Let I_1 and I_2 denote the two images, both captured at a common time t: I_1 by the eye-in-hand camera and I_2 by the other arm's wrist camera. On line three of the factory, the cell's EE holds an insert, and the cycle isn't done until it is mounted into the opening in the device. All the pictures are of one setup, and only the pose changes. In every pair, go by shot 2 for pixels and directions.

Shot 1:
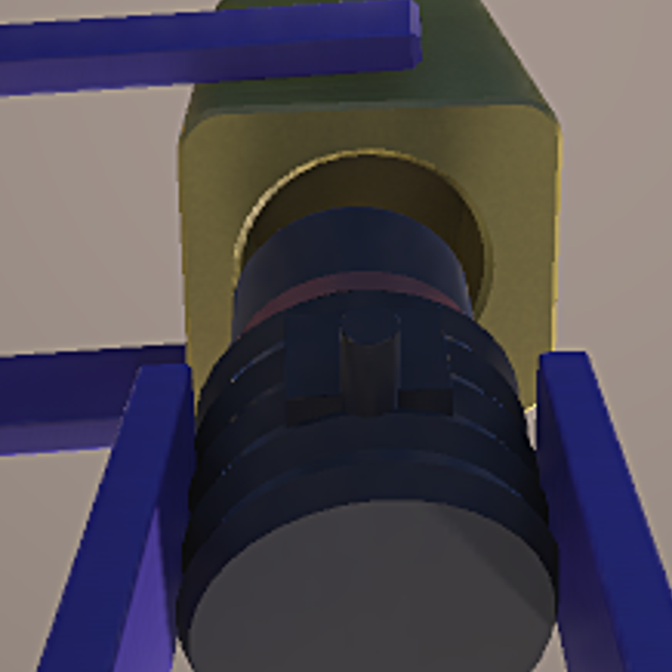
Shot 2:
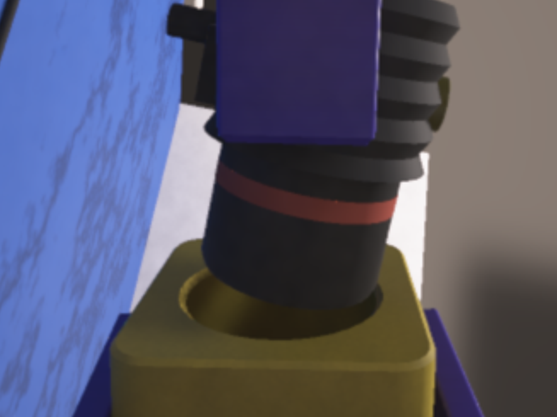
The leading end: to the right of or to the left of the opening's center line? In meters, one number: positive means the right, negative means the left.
0.001
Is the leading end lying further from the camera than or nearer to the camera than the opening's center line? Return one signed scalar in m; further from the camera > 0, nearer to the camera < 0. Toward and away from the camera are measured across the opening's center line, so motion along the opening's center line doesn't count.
-0.002
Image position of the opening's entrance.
x=282, y=290
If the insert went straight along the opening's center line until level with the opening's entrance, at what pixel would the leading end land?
x=287, y=295

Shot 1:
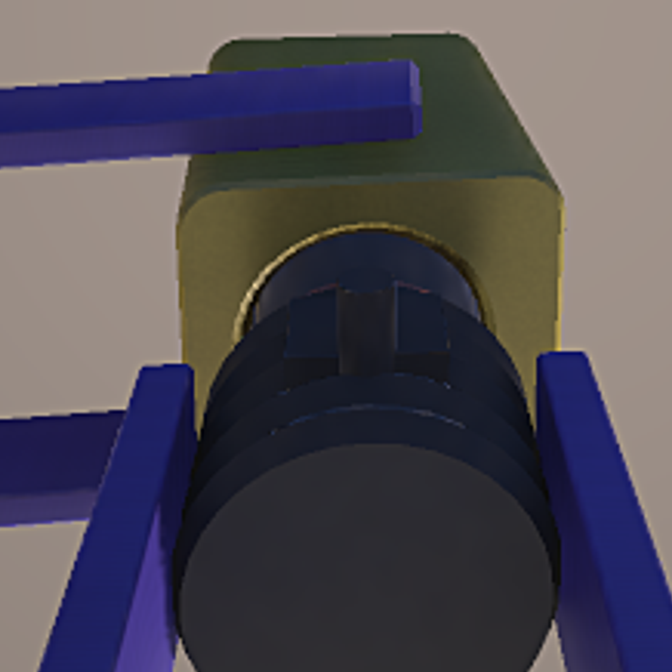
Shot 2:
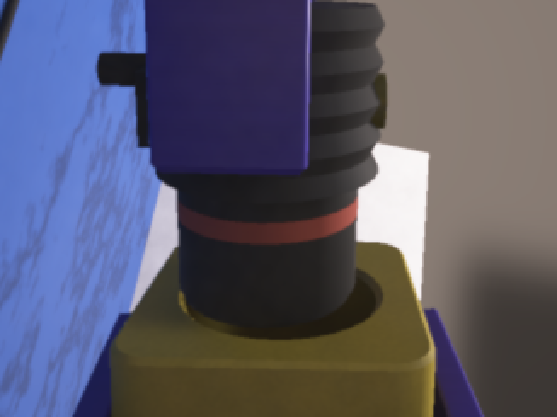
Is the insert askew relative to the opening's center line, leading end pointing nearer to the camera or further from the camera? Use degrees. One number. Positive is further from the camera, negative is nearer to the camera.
4
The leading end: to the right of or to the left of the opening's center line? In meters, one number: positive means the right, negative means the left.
-0.002
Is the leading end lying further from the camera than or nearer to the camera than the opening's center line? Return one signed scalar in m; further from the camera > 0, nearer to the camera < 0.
0.000
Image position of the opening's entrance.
x=282, y=290
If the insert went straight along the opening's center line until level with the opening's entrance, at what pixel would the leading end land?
x=268, y=289

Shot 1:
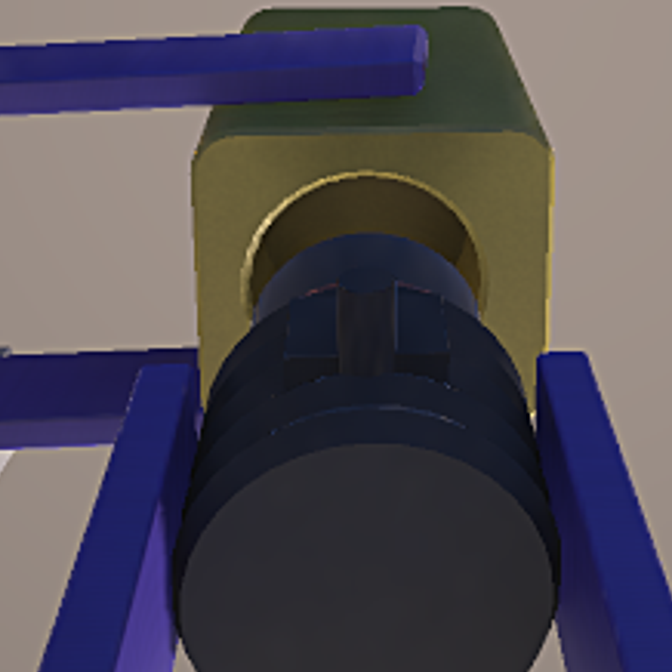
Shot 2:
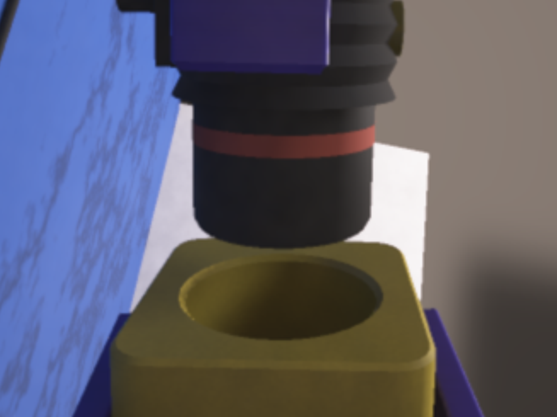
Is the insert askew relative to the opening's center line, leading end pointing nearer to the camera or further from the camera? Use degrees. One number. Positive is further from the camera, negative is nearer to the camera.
0
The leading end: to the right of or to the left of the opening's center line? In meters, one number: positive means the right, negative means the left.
0.000
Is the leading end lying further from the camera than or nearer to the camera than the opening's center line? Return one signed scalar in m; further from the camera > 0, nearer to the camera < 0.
0.000
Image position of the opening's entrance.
x=282, y=290
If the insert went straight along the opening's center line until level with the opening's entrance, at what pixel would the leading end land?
x=282, y=290

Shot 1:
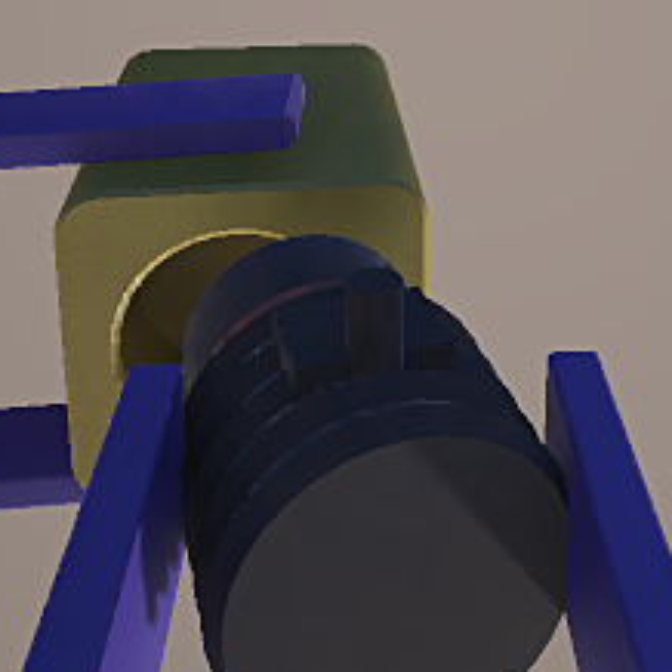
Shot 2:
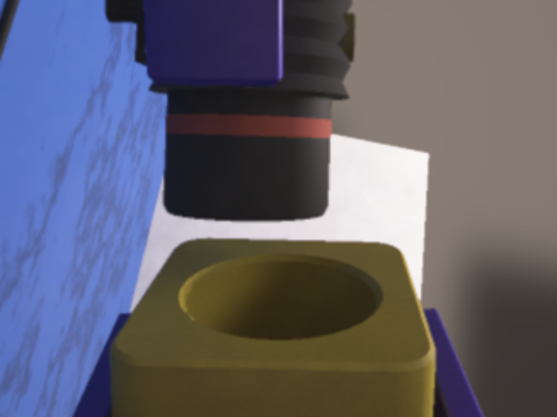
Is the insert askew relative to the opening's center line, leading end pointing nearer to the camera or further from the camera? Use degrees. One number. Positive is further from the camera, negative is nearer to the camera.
-11
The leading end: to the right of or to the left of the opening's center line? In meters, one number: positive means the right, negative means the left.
-0.006
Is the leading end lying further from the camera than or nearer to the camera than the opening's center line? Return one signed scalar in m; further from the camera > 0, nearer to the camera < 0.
0.008
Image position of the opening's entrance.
x=282, y=290
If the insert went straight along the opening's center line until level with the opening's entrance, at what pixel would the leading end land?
x=246, y=270
